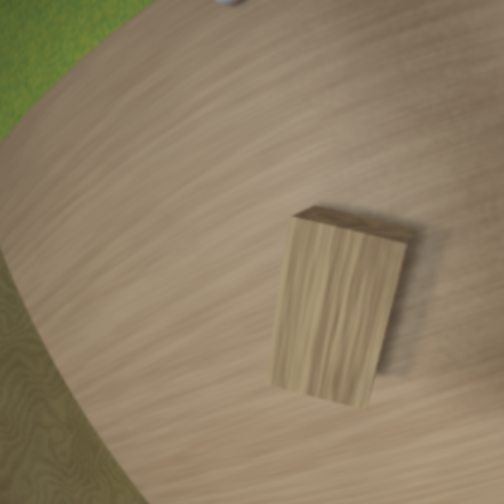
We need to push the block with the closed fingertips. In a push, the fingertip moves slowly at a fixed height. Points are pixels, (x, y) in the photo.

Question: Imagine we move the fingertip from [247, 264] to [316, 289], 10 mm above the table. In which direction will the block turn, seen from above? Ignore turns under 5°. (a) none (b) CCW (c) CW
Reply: a
